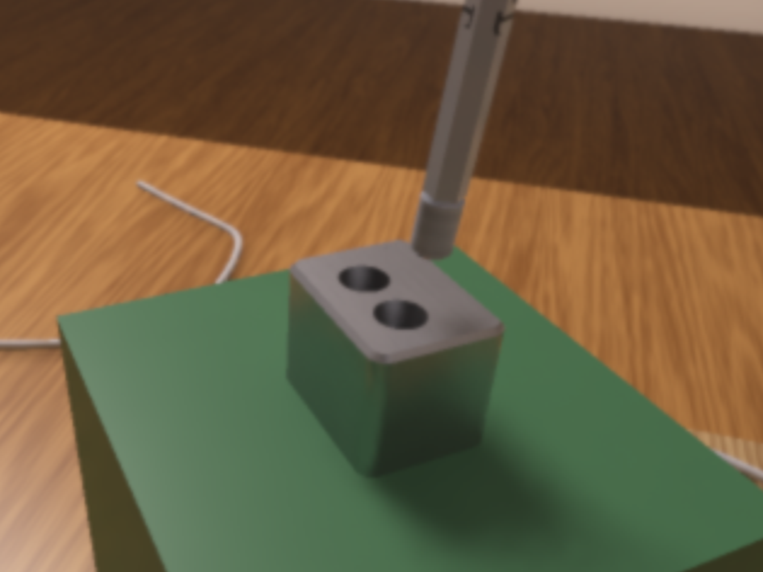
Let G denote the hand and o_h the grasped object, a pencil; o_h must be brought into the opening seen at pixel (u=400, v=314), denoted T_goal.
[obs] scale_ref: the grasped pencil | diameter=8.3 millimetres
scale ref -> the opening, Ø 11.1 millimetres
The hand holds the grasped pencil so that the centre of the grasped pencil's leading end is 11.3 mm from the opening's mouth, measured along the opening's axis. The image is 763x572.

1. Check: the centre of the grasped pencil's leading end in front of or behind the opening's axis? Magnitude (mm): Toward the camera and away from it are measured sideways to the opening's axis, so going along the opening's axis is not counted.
behind, 6.0 mm

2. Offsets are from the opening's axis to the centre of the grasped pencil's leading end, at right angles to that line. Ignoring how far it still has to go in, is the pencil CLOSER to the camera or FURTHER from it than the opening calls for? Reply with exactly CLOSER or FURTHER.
FURTHER

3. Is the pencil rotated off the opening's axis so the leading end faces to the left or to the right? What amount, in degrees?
left, 5 deg
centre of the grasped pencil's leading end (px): (429, 252)
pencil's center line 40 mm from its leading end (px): (479, 45)
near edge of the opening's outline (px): (398, 329)
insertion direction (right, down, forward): [-0.03, 0.81, 0.59]
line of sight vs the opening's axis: 58 deg
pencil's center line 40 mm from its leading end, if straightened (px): (459, 41)
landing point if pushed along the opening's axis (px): (422, 301)
